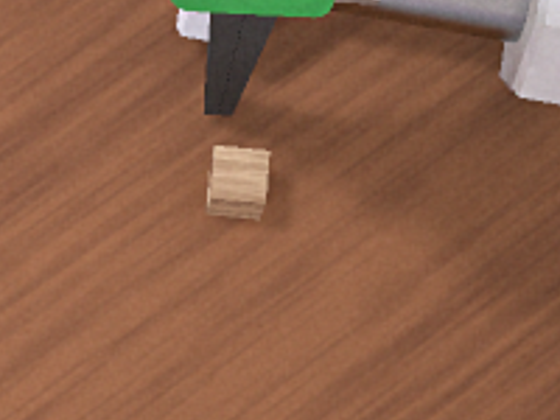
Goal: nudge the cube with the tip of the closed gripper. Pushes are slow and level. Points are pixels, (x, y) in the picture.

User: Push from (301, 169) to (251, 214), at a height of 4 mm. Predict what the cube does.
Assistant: It slides, and turns clockwise by about 20° (seen from above).
